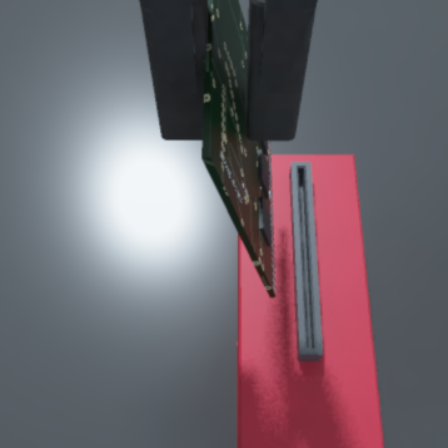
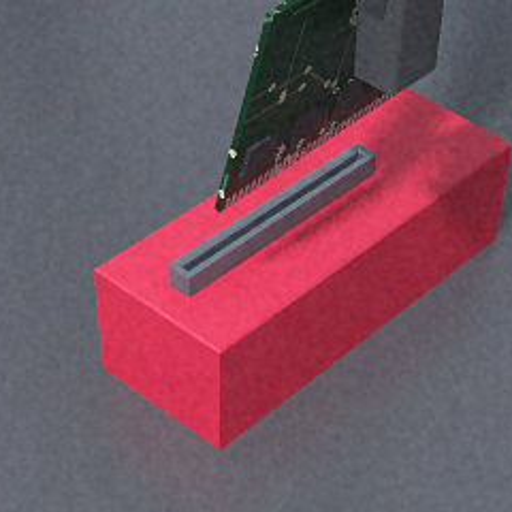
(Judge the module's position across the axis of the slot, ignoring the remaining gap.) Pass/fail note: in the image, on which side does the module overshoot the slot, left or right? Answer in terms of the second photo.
Right
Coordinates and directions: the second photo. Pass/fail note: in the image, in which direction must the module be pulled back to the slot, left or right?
Left
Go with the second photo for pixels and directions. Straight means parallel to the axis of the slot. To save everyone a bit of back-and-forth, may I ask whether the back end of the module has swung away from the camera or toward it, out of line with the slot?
Toward
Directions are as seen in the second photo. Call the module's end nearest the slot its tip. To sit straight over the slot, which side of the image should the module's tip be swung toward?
Right
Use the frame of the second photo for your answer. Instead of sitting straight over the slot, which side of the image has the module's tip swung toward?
Left
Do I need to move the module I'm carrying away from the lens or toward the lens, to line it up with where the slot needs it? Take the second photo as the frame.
I need to move it away from the lens.
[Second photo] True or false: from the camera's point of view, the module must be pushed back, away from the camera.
True
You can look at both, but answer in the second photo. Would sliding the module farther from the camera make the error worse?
No
